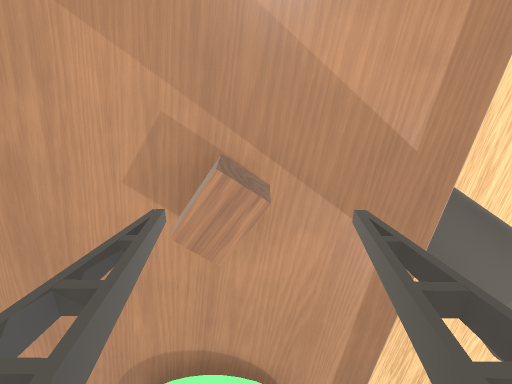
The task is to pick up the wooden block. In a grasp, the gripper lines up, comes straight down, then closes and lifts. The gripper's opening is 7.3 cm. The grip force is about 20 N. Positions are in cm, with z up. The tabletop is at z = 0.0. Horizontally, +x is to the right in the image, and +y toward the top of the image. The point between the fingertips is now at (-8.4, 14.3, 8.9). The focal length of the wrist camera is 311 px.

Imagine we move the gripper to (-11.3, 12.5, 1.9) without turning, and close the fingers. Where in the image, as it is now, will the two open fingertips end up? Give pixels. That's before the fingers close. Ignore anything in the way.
(152, 186) and (269, 186)

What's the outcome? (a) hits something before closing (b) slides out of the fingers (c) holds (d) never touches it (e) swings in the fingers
b
